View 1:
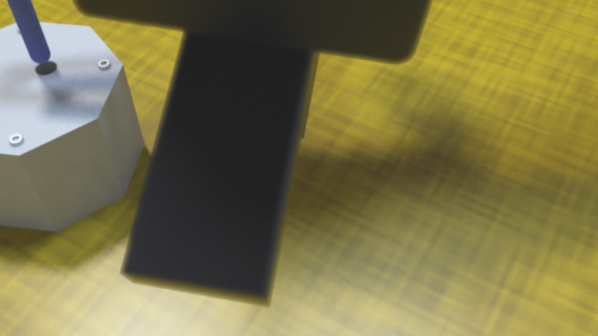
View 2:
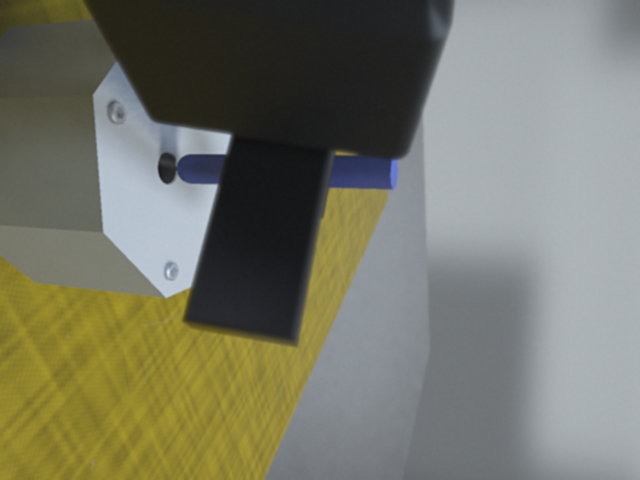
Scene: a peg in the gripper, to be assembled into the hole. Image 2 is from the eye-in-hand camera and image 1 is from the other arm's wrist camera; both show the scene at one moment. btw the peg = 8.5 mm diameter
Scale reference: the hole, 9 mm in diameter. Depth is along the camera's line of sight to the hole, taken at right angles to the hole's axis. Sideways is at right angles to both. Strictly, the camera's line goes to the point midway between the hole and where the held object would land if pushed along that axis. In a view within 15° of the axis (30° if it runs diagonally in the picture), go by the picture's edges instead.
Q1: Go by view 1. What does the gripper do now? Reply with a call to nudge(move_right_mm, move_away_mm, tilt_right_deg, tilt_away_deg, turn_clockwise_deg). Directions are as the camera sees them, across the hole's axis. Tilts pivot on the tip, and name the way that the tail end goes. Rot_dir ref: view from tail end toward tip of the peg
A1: nudge(0.2, -0.1, 0, 0, 0)
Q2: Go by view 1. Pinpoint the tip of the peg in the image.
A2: (42, 61)
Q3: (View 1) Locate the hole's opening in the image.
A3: (46, 67)
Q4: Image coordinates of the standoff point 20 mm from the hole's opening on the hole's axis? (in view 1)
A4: (31, 30)
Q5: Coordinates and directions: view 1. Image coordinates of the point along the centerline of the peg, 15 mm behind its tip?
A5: (32, 33)
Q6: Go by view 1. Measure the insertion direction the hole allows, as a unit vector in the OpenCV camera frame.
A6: [0.01, 0.65, 0.76]
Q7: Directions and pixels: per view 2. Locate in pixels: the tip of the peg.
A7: (179, 168)
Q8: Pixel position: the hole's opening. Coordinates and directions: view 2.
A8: (168, 168)
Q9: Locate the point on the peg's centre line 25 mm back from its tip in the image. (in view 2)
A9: (257, 170)
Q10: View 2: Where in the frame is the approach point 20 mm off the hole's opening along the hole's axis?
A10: (229, 169)
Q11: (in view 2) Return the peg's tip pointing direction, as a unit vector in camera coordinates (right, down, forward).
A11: [-0.94, -0.06, 0.33]
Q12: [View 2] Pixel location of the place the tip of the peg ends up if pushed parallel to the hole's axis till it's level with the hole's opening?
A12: (168, 168)
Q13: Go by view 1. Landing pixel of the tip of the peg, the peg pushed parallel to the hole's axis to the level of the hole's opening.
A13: (45, 67)
